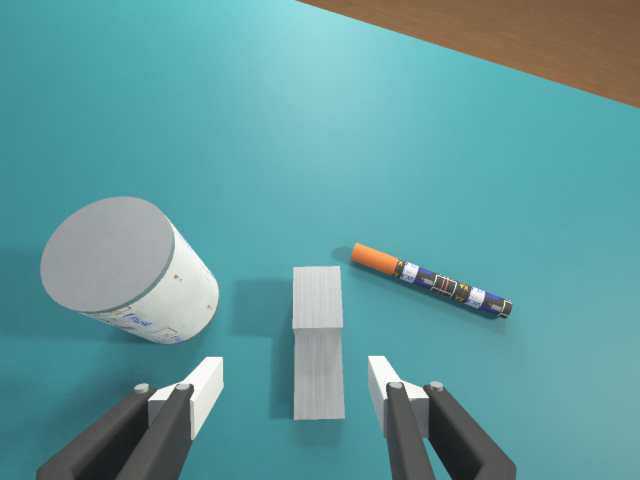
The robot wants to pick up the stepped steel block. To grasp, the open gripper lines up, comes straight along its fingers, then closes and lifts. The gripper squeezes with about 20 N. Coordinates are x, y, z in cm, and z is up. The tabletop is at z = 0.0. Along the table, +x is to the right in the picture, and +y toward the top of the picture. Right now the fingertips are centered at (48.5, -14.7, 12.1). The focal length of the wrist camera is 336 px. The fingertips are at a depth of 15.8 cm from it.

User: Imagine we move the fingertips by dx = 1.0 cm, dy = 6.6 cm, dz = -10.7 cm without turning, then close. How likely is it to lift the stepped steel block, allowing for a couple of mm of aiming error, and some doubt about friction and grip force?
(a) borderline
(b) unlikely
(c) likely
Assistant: c

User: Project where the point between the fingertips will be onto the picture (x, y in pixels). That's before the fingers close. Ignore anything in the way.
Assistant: (317, 300)

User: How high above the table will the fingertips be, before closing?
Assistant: 1.4 cm

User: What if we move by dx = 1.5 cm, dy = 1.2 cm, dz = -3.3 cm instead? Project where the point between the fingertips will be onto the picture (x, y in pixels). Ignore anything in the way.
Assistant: (326, 355)

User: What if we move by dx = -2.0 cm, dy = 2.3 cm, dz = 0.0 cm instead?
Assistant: (257, 321)

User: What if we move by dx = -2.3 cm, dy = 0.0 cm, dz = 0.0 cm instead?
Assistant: (247, 372)
